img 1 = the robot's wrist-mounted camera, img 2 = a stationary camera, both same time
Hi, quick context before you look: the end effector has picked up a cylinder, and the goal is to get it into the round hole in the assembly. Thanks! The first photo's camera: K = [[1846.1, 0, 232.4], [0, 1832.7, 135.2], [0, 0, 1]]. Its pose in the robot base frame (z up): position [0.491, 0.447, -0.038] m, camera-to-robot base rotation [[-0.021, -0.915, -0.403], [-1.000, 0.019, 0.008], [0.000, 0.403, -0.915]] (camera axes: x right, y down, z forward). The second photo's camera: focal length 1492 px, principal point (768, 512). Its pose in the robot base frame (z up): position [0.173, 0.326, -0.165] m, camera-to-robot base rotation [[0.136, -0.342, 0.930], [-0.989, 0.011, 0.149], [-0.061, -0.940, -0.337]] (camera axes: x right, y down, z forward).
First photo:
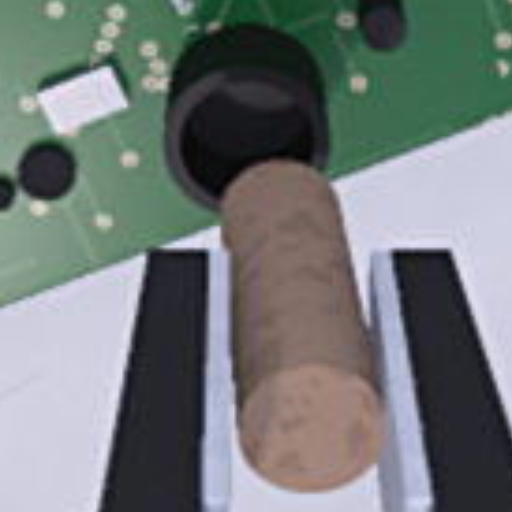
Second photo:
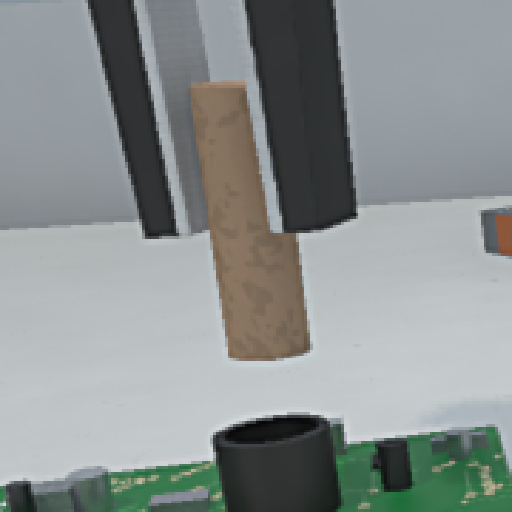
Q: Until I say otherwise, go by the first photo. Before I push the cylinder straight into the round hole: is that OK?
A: Not yet. Tilt the cylinder's back end 2.4 degrees left, pivoting on its tip. Shift the cylinder 0.35 cm left and 0.23 cm closer to the camera. Then push it straight in.
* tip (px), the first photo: (280, 215)
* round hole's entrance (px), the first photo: (247, 144)
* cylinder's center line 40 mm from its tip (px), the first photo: (309, 413)
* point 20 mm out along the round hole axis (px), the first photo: (248, 221)
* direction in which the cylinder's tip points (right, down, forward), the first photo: [-0.04, -0.40, 0.91]
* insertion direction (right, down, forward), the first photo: [0.00, -0.40, 0.92]
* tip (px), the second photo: (270, 351)
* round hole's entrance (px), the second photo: (271, 430)
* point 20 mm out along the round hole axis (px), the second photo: (250, 315)
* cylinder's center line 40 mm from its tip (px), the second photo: (236, 103)
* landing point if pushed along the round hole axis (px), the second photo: (284, 433)
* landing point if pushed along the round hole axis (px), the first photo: (277, 161)

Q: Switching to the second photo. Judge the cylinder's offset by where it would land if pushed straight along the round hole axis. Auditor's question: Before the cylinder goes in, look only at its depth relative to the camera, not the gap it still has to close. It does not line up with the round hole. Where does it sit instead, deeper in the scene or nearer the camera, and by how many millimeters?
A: Nearer the camera, 3.6 mm

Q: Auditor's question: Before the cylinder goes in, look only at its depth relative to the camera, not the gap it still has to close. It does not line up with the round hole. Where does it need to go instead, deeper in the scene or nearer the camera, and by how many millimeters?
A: Deeper in the scene, 3.6 mm
